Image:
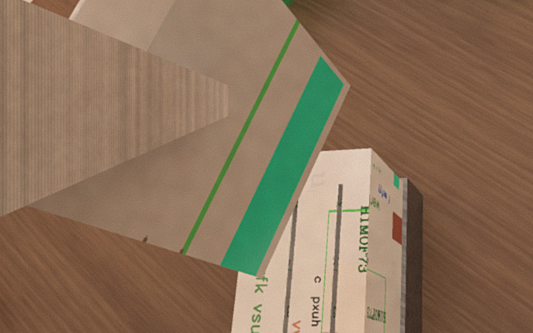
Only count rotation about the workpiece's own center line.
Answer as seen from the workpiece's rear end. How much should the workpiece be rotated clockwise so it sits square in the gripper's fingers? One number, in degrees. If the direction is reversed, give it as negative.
-17
